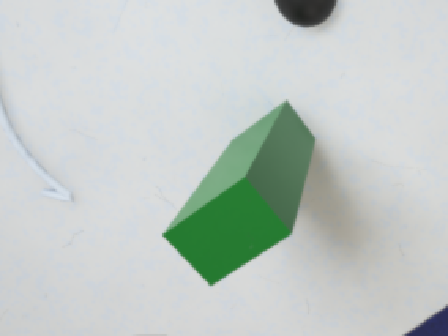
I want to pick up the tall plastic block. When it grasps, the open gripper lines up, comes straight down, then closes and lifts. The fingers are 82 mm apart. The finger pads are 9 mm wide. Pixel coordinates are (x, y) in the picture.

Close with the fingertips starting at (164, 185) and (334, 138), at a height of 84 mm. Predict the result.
It slips out as the fingers close.
